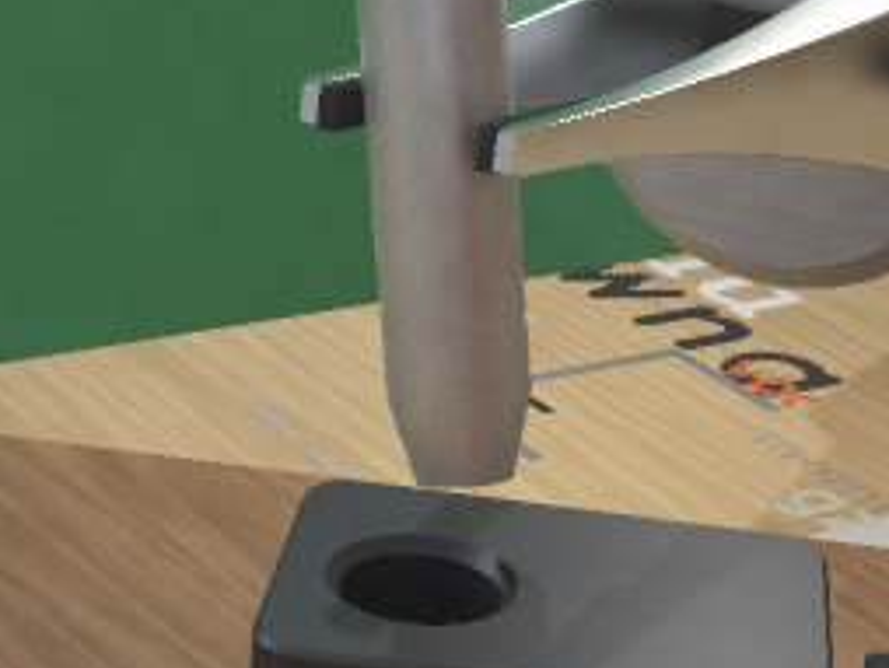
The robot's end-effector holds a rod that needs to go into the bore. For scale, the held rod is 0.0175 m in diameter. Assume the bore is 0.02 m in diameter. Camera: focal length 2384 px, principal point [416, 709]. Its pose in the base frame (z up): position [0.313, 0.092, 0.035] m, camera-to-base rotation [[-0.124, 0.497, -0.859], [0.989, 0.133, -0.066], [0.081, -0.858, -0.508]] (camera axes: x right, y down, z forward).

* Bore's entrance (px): [421, 578]
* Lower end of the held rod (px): [465, 479]
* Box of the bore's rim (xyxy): [339, 541, 503, 617]
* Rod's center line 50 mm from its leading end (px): [435, 56]
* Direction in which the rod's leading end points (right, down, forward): [0.07, 0.96, 0.25]
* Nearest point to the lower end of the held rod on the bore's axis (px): [428, 504]
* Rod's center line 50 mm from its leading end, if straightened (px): [506, 72]
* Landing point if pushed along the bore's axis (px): [457, 552]
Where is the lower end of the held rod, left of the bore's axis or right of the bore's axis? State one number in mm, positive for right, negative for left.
4
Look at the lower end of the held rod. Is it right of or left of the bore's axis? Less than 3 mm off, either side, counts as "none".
Right
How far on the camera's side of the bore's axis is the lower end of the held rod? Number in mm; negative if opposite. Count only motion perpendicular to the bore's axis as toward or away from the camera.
-8
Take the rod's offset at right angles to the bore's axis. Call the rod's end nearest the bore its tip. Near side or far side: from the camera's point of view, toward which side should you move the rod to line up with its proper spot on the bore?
Near side
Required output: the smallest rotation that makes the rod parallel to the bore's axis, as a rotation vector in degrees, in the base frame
[-11, 15, 0]
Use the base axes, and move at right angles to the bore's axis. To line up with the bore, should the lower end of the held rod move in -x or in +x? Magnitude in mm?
+x, 8 mm
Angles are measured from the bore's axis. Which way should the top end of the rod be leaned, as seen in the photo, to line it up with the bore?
Right
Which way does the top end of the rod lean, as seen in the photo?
Left
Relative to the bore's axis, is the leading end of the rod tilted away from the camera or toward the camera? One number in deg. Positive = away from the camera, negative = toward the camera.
-16
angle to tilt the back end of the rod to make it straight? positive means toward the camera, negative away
+16°
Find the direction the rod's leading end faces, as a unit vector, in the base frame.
[0.25, 0.18, -0.95]
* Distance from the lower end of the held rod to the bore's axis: 9 mm
